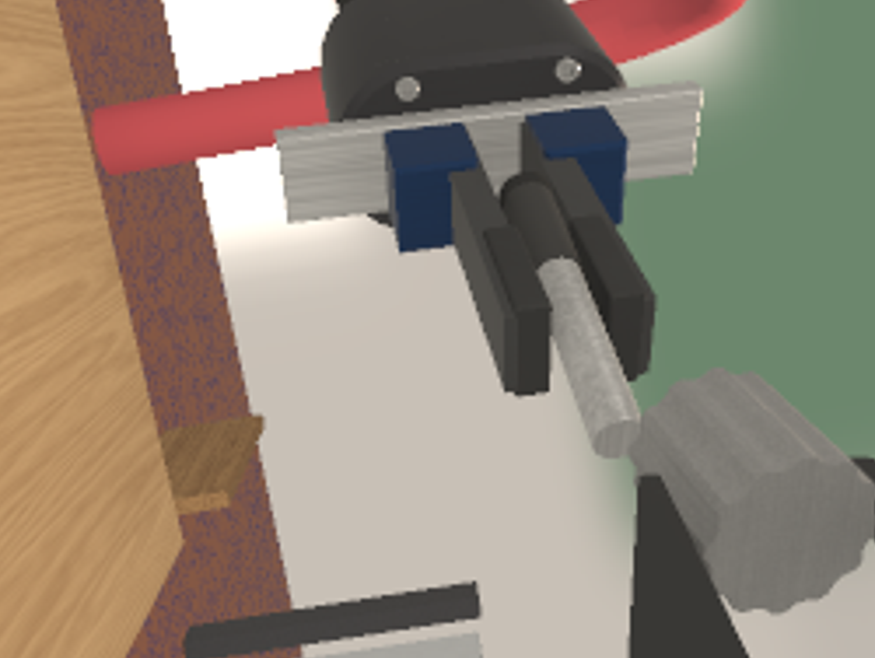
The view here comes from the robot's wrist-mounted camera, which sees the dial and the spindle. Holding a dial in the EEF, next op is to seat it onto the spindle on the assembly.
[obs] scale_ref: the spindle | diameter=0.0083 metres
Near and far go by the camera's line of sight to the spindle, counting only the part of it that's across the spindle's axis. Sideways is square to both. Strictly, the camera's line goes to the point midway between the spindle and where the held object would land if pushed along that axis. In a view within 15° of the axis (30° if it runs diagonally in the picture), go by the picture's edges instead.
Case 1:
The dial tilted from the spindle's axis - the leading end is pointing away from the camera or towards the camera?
Away
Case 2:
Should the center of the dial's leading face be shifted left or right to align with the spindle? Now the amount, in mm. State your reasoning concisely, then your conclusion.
Leading end at (706, 441), spindle at (619, 439)
Gap along the axis ≈ 3.6 mm
Pushed straight on, it lands at (697, 422)
Its miss has a component of 78.4 px right
Scale that way ≈ 6.91 px/mm
Offset = 78.4 / 6.91 = 11.3 mm
=> Left, 11.3 mm
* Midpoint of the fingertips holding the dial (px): (751, 477)
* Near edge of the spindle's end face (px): (612, 423)
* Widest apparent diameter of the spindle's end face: 57 px
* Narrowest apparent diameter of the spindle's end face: 35 px
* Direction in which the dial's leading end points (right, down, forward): [-0.22, -0.45, 0.87]
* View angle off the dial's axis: 42 degrees
